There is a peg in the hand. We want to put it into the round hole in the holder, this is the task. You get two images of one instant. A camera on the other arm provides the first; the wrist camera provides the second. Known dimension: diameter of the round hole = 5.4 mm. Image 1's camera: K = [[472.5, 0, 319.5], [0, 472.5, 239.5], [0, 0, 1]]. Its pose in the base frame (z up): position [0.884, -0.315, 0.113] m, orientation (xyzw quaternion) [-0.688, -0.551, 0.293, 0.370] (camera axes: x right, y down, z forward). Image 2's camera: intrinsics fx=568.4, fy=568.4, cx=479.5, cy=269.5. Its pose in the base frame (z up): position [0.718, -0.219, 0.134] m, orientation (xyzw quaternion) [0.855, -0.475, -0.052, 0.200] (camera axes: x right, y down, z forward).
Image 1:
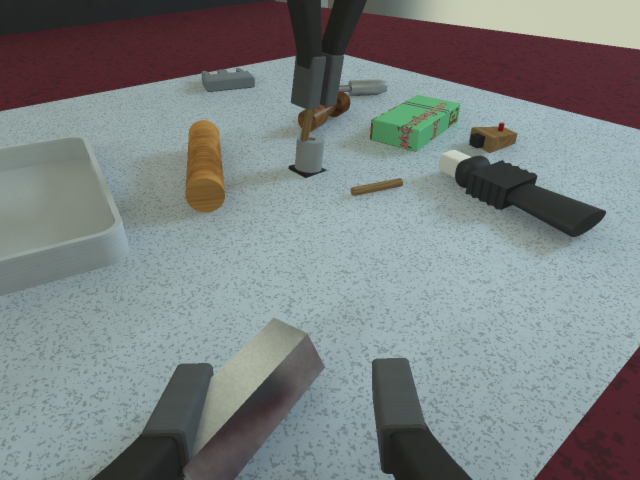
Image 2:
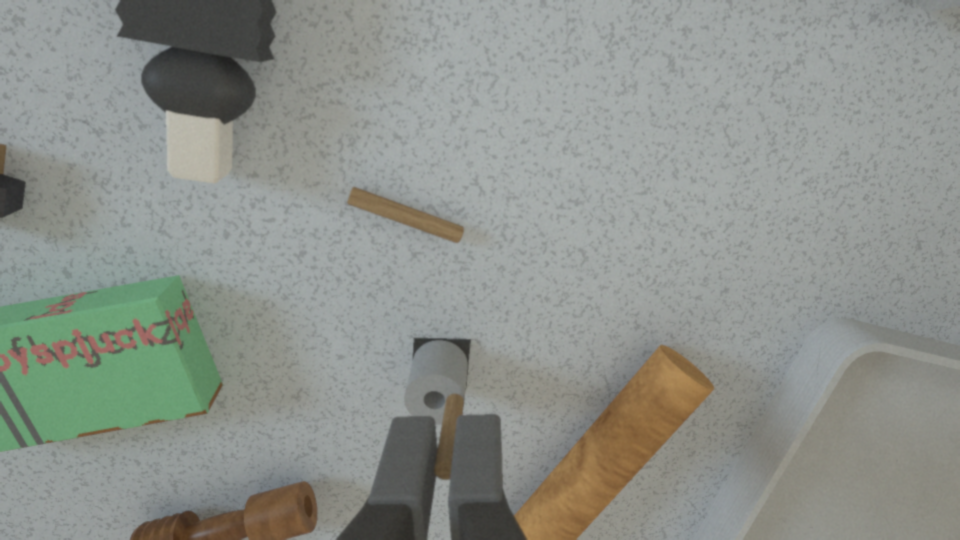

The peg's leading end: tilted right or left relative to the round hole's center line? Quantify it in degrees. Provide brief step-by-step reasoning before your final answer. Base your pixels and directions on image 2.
Leading end at (455, 401)
20 mm back along its center line: (448, 447)
If it were straight, that would be at (449, 456)
The difference has a component of 2.0 px left
At about 4.7 px/mm, that's 2.0 / 4.7 = 0.4 mm
Its rear end leans asin(0.4 / 20) = 1° that way, so its leading end points right
So: Right, 1°
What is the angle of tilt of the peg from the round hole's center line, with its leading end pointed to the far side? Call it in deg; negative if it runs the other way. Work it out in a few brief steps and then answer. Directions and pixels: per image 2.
If it were straight, the peg would be seen about 36° from end-on
It's seen about 29° from end-on
Its rear end leans 36 - 29 = 7° to the near side, so its leading end points to the far side
So: 7
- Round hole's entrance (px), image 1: (310, 138)
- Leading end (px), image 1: (304, 139)
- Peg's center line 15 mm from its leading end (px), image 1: (309, 112)
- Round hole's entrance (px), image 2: (434, 400)
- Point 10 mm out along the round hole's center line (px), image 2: (430, 426)
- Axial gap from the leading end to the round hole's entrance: 0.4 mm
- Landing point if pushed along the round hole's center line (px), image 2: (455, 400)
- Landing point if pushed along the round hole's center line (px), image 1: (304, 140)
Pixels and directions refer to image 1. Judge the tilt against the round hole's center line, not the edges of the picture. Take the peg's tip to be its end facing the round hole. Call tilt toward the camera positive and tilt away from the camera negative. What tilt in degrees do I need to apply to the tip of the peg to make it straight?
+4°
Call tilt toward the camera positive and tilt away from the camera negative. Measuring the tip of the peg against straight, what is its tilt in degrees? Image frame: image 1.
-4°
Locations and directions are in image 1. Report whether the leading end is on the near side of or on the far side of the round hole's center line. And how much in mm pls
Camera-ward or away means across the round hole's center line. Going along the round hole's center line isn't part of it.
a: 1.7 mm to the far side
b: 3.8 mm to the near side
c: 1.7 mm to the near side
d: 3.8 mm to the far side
b
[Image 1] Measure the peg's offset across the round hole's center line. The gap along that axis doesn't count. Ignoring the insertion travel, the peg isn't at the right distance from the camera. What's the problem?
It's too close to the camera.
